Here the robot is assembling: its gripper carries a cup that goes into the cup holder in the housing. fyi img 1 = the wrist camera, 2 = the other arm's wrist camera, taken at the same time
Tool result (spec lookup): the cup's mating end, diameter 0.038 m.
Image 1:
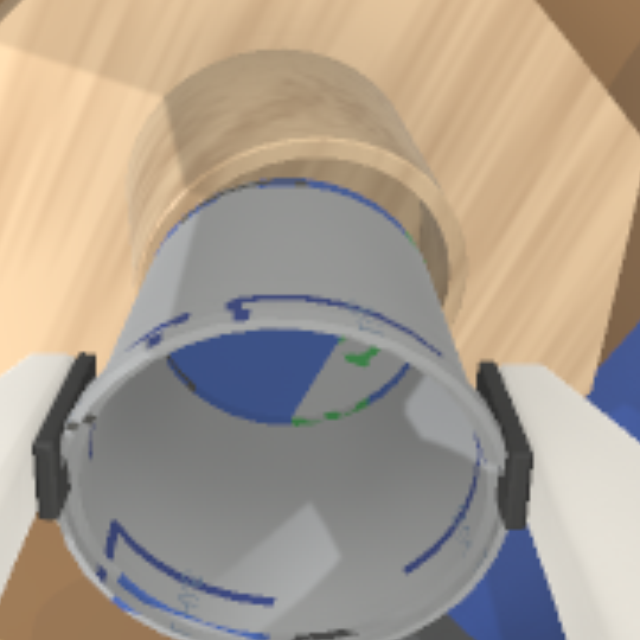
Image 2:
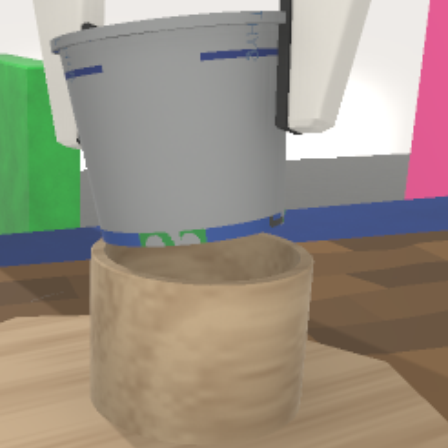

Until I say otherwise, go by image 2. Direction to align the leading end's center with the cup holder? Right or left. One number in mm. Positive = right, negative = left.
2.1
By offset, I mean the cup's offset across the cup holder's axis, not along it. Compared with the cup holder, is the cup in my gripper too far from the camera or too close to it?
It's too far from the camera.
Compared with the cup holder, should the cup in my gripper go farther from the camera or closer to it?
It should go closer to the camera.
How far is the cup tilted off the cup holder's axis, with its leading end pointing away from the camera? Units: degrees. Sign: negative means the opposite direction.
-6
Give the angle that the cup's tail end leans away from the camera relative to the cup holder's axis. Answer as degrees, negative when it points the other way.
6
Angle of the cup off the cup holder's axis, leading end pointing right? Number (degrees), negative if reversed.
8
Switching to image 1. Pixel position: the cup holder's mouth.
[305, 292]
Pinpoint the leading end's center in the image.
[289, 306]
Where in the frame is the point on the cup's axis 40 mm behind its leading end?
[282, 511]
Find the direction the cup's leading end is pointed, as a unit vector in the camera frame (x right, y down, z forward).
[0.00, -0.58, 0.82]
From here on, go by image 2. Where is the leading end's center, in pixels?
[193, 228]
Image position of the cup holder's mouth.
[202, 250]
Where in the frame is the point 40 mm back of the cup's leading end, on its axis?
[173, 30]
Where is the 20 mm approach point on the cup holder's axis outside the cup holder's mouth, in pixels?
[206, 155]
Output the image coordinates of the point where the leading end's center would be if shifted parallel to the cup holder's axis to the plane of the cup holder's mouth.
[192, 247]
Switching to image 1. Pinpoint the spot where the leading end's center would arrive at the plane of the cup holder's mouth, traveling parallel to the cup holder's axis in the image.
[284, 289]
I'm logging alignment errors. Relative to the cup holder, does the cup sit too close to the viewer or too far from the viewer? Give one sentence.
It sits too close to the viewer.
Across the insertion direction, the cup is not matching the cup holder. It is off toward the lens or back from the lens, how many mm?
Toward the lens, 1.4 mm.
